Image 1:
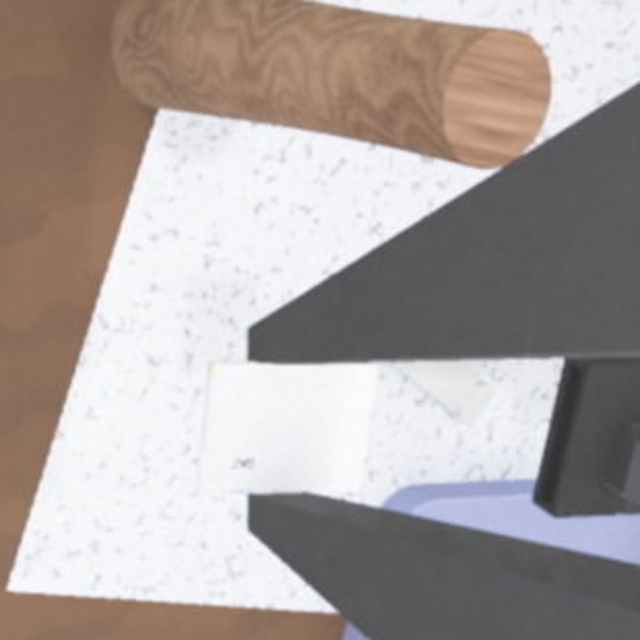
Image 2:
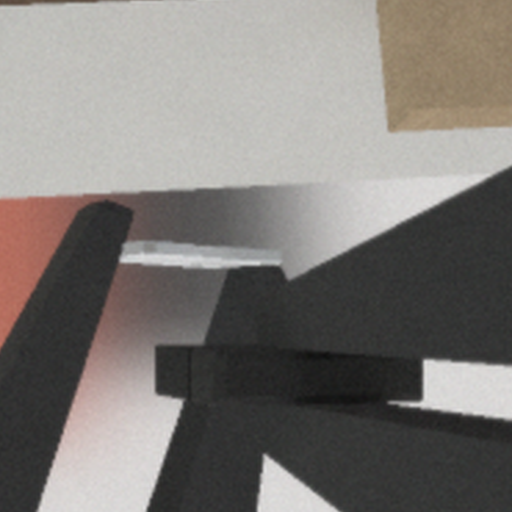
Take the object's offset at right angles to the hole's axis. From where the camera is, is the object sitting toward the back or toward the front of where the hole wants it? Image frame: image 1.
back
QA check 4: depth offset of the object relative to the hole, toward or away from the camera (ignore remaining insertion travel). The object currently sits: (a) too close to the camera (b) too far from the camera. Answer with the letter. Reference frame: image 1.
b
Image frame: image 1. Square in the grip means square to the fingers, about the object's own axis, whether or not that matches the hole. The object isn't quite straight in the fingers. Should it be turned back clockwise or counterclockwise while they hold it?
It should be turned back counterclockwise, 16 degrees.
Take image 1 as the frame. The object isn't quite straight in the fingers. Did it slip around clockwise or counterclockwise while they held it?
It slipped around clockwise, 16 degrees.
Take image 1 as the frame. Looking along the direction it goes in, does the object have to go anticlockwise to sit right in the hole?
No
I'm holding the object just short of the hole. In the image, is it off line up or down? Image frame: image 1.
up
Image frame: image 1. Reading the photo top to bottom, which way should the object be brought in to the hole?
Toward the bottom
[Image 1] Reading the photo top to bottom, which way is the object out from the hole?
Toward the top
